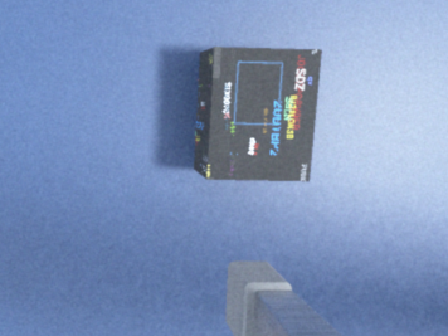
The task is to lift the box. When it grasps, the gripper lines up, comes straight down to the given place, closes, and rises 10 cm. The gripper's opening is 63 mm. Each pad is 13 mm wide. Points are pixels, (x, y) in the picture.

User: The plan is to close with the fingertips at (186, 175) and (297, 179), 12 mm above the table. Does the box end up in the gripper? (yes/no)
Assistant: yes
